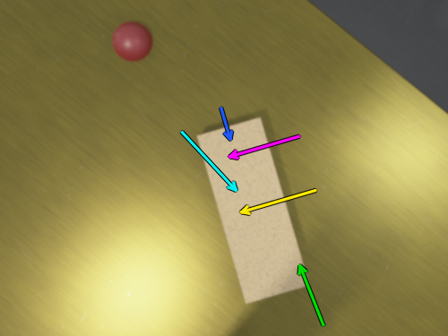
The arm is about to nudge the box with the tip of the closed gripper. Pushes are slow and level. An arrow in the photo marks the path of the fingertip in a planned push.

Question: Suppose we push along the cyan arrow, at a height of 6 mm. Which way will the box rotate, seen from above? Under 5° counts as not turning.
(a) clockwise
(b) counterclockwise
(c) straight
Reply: a
